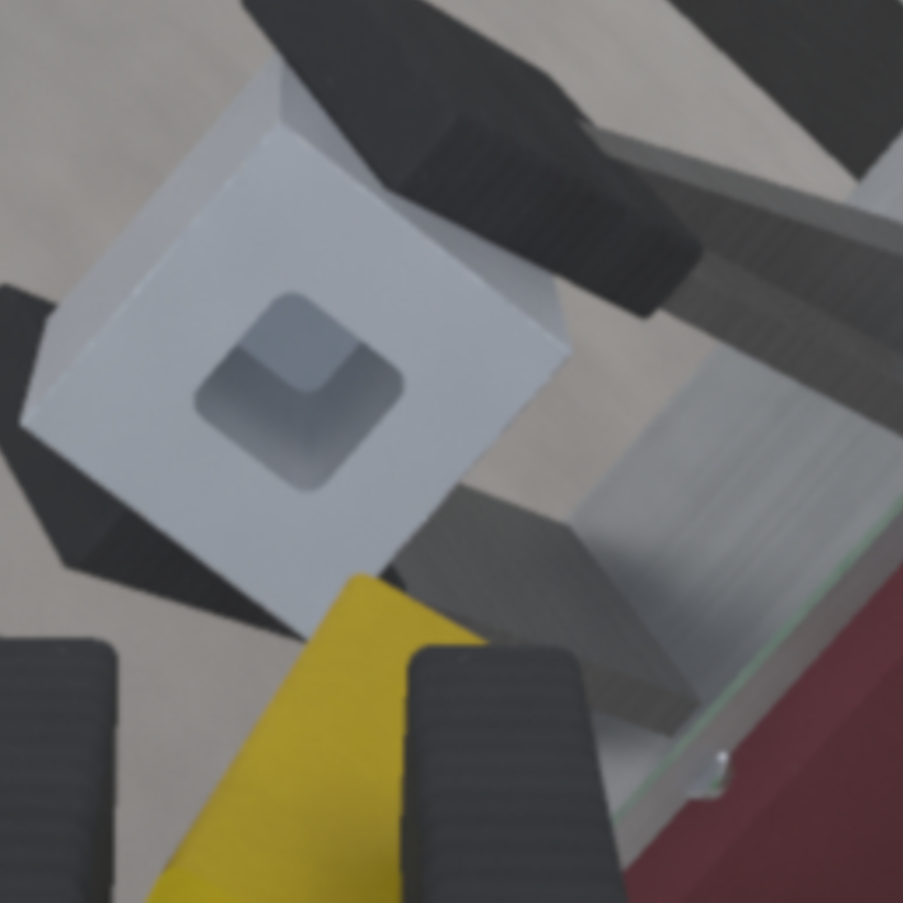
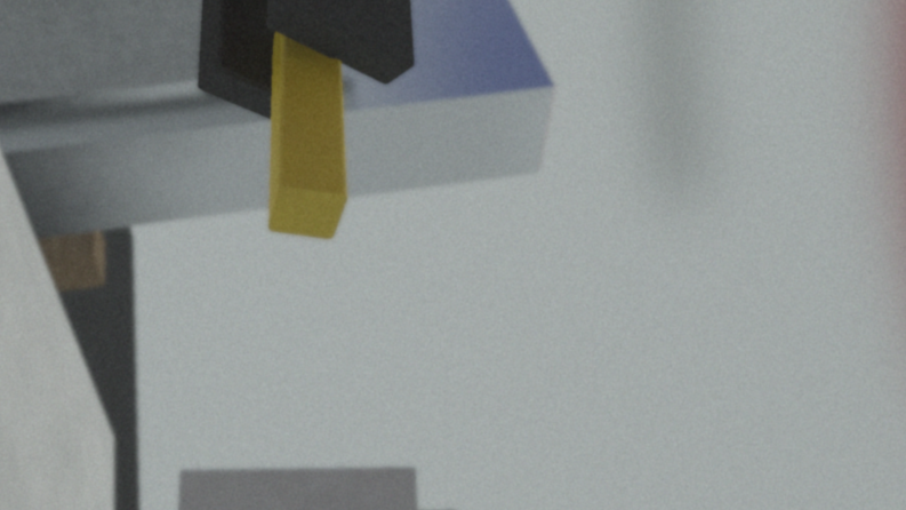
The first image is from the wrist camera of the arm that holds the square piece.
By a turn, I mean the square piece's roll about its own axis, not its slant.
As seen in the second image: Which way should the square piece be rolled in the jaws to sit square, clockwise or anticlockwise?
clockwise

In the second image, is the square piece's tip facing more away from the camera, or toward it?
toward

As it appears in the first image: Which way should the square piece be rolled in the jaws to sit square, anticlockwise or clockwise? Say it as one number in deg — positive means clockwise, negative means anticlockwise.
-26
